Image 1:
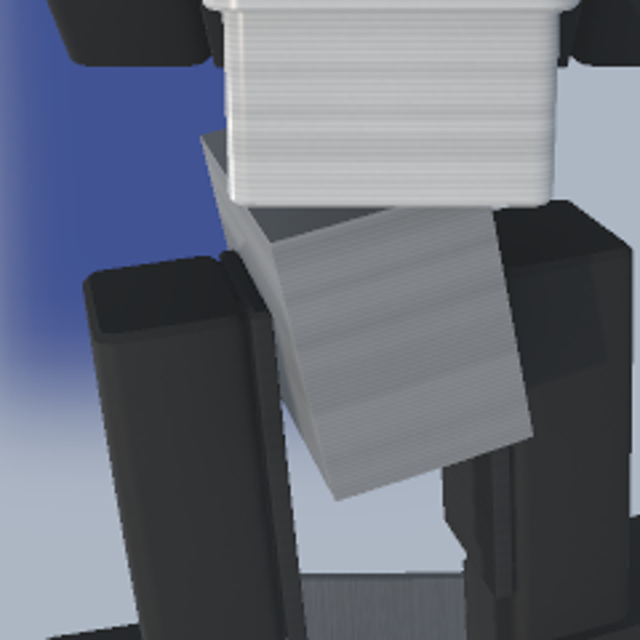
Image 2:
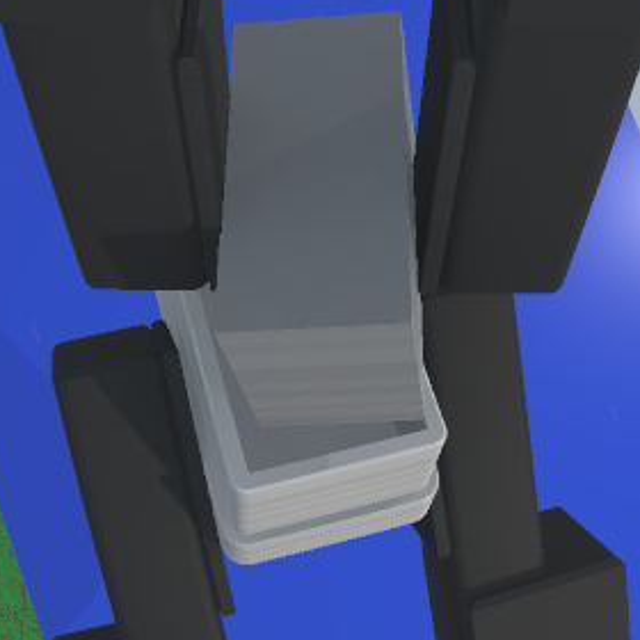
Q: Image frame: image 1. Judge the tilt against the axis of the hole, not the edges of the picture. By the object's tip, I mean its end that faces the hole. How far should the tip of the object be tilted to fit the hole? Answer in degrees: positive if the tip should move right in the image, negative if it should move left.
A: +11°

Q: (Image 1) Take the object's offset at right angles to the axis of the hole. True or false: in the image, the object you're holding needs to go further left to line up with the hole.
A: False

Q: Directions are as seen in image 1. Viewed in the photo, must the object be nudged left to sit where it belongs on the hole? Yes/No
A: No

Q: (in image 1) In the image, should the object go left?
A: No
